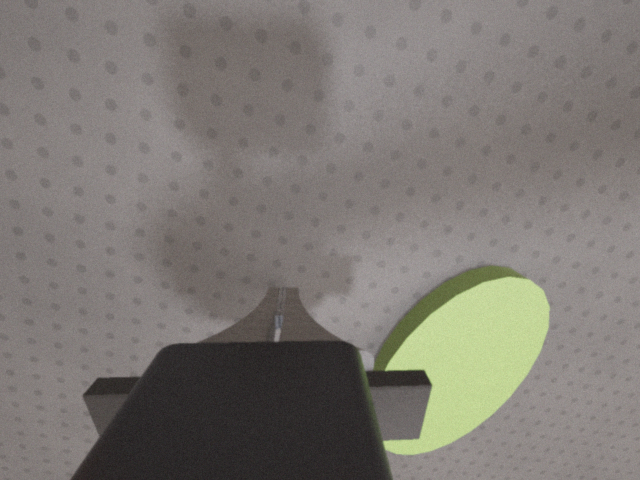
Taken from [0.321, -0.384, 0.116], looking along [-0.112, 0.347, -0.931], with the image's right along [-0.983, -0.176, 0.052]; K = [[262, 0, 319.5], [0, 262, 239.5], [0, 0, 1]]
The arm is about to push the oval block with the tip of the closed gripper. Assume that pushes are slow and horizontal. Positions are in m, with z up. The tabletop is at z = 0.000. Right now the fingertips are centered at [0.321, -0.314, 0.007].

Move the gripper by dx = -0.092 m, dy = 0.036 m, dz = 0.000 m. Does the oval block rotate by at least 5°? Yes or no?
No

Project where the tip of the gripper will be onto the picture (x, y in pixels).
[437, 367]

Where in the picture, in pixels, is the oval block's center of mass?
[447, 370]

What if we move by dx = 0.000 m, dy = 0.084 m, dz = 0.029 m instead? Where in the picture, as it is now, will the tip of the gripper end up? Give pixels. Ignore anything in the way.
[257, 471]

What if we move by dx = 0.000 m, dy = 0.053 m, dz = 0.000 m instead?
[271, 373]

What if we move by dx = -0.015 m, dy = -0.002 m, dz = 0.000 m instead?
[314, 292]

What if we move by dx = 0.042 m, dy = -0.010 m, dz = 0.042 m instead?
[138, 325]
